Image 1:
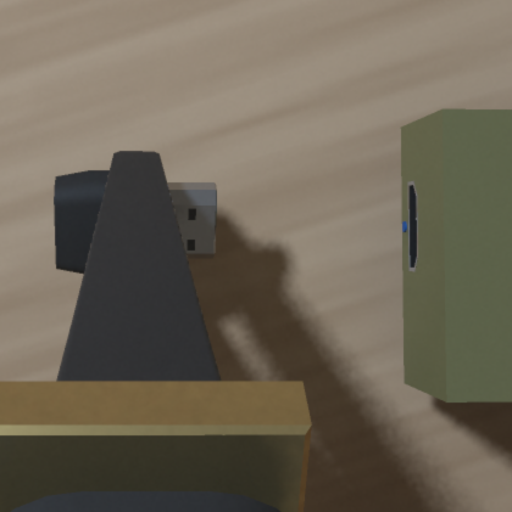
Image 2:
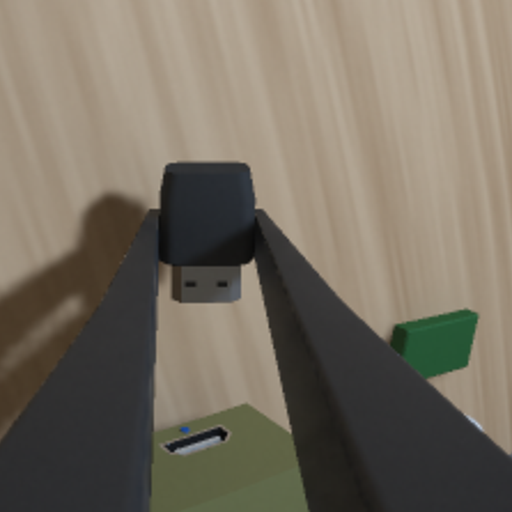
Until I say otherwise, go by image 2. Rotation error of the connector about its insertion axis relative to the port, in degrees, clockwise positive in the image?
+31
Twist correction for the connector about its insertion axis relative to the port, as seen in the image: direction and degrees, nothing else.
counterclockwise 31°
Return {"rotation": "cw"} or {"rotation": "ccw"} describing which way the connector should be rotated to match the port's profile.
{"rotation": "ccw"}
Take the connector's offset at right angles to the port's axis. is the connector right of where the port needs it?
yes
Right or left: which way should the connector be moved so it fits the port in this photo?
left
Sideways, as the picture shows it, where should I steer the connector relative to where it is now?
Further left
